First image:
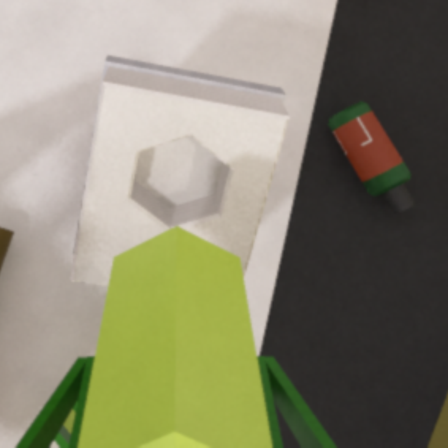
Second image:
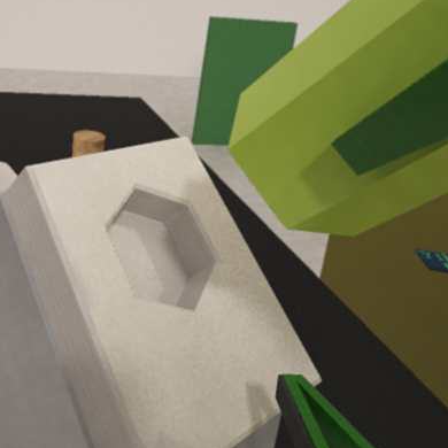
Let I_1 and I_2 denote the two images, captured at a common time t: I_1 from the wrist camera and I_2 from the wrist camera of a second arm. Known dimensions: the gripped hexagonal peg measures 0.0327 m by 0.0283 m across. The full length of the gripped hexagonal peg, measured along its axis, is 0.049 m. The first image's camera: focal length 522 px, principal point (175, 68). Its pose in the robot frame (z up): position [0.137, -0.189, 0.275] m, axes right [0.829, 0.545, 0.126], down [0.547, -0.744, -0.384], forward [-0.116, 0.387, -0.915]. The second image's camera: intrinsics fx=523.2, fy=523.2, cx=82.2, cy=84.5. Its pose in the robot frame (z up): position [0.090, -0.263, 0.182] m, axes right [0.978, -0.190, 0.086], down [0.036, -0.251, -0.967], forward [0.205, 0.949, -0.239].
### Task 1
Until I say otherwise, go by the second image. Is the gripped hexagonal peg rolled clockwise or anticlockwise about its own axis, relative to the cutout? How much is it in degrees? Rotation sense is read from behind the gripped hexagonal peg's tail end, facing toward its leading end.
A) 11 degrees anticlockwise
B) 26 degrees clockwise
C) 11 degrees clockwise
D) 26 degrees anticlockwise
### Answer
A

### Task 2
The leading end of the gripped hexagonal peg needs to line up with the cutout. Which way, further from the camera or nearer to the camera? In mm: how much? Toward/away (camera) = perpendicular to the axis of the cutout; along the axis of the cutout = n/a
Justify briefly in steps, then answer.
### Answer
The second image: leading end at (289, 164), cutout at (165, 244)
The first image: leading end at (176, 283), cutout at (179, 184)
Let g be the gap along the axis, d the offset away from the second image's camera, and s the offset downward in the second image
s ≈ 0.4 mm
In the second image it looks 28.6 mm out along the axis: 0.66 g + 0.75 d = 28.6
In the first image it looks -1.0 mm across the axis (right is positive): 1.0 d - 0.03 s = -1.0
Solving: g = 44.5 mm, d = -1.0 mm
Answer: further, 1.0 mm
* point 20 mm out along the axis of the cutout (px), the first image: (180, 221)
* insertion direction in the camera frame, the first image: [0.00, -0.30, 0.96]
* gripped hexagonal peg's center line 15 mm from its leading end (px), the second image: (351, 124)
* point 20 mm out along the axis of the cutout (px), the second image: (214, 212)
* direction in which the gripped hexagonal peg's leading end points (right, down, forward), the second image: [-0.44, 0.57, 0.69]
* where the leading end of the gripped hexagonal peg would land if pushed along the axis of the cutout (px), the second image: (163, 247)
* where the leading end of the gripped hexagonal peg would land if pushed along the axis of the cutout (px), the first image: (176, 185)
